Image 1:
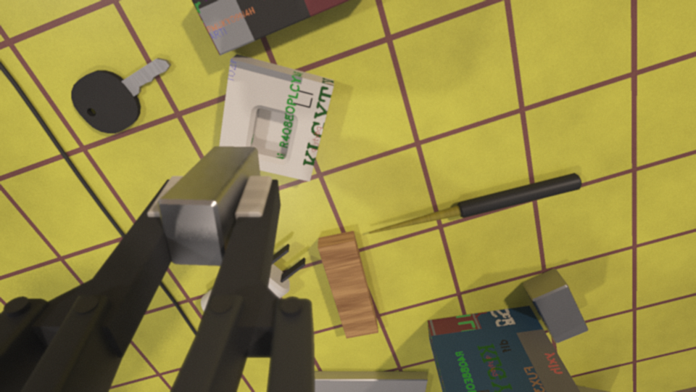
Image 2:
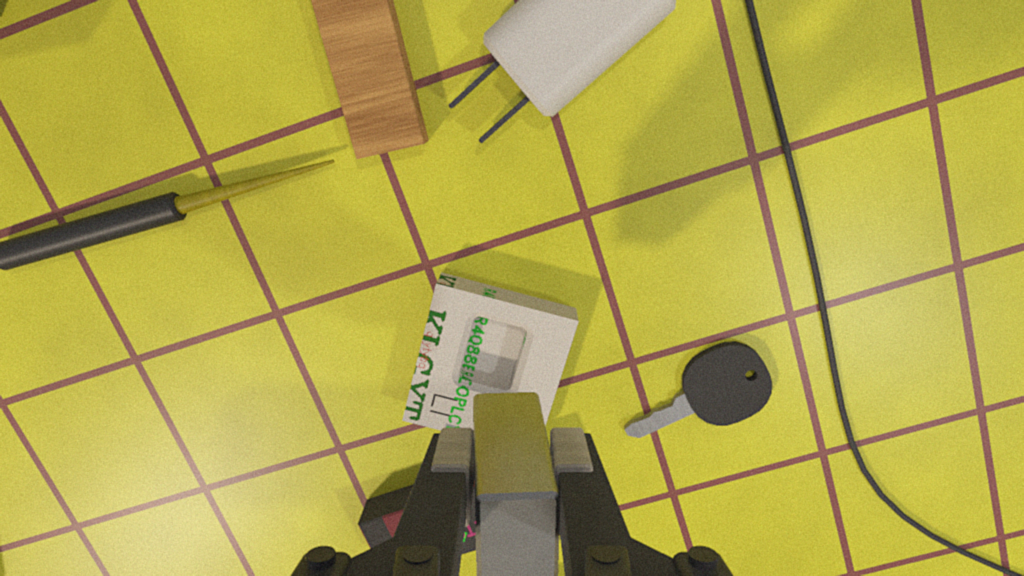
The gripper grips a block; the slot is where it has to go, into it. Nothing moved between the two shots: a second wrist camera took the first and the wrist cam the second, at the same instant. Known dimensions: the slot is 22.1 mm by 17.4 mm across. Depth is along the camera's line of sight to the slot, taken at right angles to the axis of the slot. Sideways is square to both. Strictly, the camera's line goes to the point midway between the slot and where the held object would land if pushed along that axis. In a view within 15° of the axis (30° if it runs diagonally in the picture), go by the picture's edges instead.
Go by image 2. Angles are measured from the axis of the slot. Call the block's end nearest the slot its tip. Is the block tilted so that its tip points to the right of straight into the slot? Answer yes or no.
no

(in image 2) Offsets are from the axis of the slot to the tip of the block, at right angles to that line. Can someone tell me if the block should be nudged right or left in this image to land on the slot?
It should be nudged left.

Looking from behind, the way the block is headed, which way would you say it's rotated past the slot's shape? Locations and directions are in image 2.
Counterclockwise.

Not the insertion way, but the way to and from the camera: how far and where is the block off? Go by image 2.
0.7 mm too far from the camera

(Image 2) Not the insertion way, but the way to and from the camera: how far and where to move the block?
0.7 mm closer to the camera
